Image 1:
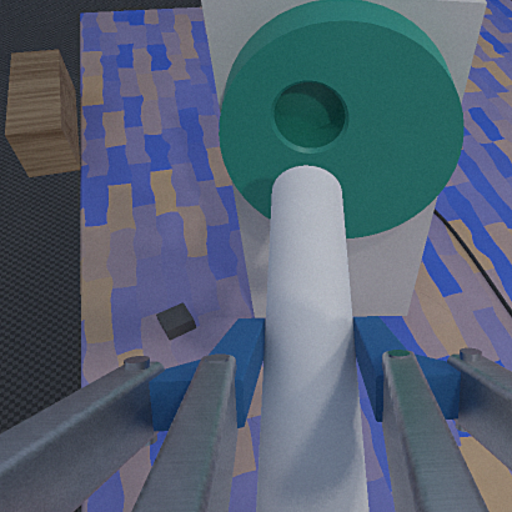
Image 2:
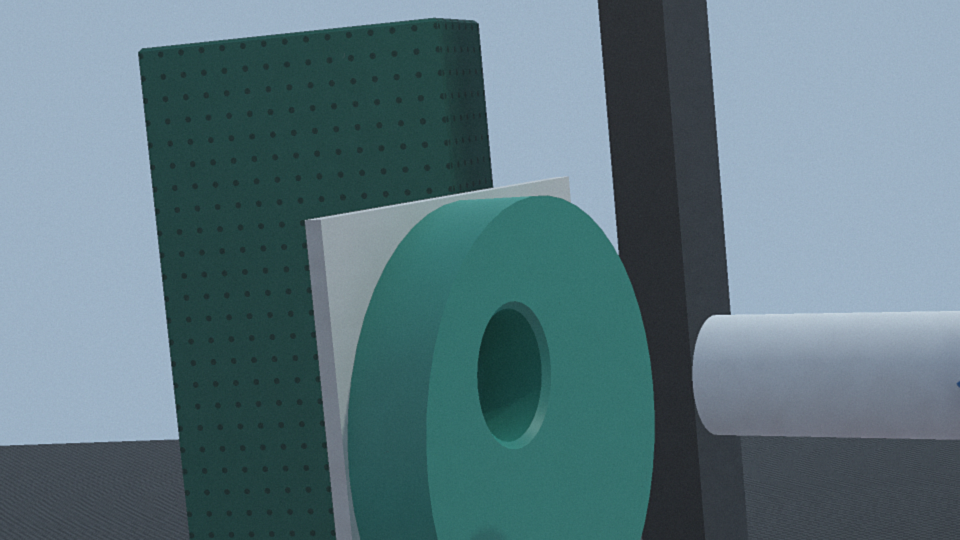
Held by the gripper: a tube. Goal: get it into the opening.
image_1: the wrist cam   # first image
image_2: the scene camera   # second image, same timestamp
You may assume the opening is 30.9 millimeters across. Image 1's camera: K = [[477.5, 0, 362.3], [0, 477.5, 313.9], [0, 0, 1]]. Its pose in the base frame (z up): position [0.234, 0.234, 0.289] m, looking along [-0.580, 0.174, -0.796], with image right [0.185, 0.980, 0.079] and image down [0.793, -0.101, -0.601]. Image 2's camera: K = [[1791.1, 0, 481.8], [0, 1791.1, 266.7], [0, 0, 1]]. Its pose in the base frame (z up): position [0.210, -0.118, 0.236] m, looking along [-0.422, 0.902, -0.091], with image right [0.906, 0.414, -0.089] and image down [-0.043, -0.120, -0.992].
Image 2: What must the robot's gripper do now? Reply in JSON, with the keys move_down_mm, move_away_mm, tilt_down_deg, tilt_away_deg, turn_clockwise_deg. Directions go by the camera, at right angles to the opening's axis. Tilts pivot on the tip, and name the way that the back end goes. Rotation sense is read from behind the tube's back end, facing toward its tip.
{"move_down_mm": 0.1, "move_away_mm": 1.7, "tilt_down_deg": 0, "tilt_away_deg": 0, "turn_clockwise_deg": 0}

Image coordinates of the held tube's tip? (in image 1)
(307, 195)

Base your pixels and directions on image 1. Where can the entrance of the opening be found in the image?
(309, 119)

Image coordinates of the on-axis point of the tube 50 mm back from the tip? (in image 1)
(309, 300)

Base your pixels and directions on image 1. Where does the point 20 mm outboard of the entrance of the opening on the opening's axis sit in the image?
(310, 146)

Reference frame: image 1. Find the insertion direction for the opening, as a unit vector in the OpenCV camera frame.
[-0.08, -0.80, 0.60]

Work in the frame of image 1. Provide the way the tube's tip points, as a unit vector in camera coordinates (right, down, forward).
[-0.08, -0.80, 0.60]

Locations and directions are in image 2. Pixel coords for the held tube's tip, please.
(717, 374)

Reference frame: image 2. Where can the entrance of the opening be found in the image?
(515, 375)

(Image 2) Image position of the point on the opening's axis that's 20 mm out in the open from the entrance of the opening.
(592, 375)

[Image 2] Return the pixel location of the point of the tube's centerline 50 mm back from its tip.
(946, 375)

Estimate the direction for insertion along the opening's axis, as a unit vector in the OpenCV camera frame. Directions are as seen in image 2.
[-0.86, 0.03, 0.52]

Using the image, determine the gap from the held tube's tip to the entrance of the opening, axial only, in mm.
51.3 mm

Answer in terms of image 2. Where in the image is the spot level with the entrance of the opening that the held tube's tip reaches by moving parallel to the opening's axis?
(511, 374)

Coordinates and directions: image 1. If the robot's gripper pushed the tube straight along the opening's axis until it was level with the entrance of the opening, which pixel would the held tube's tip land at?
(306, 118)
